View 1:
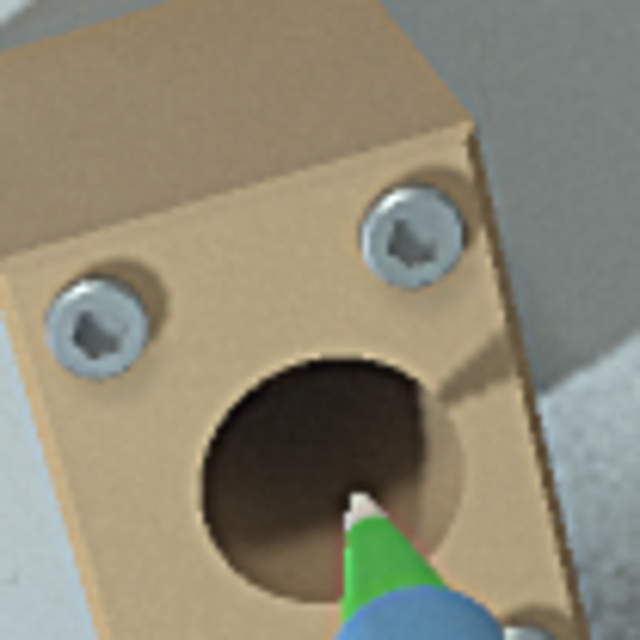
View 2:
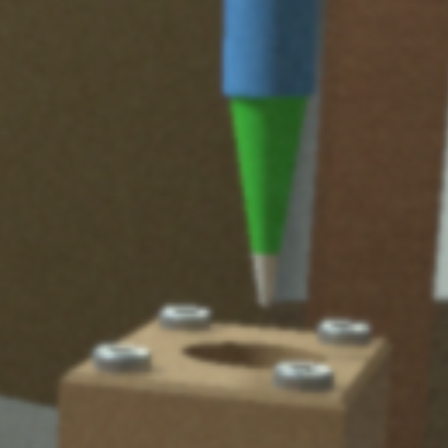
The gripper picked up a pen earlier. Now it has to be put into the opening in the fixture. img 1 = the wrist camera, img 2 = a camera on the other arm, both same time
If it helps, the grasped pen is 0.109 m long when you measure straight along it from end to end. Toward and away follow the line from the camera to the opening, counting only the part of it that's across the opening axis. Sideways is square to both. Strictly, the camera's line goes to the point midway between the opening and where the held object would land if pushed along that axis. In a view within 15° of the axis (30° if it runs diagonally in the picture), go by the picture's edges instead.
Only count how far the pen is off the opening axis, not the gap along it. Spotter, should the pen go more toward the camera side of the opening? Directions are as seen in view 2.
Yes
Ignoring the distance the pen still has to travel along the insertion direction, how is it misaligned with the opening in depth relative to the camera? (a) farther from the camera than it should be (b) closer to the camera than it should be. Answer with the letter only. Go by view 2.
a
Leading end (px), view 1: [358, 499]
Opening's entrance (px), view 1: [332, 482]
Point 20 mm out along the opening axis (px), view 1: [389, 602]
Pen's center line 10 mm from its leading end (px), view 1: [381, 564]
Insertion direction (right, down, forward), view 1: [-0.04, -0.42, 0.91]
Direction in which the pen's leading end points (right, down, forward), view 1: [0.00, -0.45, 0.90]
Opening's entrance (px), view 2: [253, 355]
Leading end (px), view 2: [265, 305]
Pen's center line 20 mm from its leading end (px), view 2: [268, 133]
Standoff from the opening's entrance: 0.0059 m
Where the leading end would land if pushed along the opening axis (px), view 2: [262, 354]
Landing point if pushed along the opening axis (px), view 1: [342, 466]
